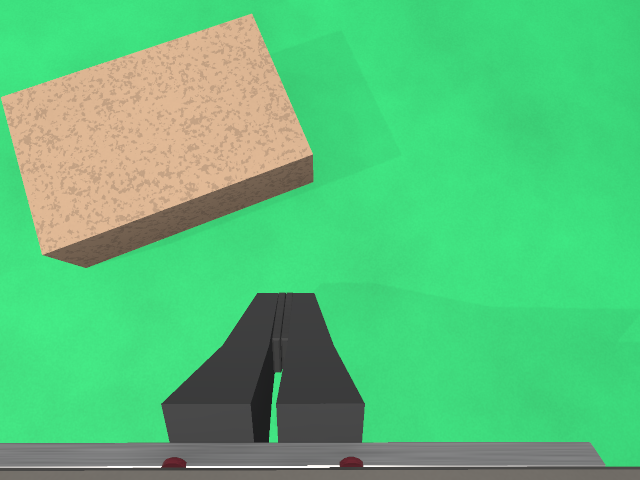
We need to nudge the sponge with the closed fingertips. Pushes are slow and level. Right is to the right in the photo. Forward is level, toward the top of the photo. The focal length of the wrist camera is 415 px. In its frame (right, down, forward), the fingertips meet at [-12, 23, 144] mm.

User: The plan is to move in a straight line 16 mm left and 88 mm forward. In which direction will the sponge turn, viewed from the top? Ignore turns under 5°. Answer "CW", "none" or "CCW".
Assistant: CCW
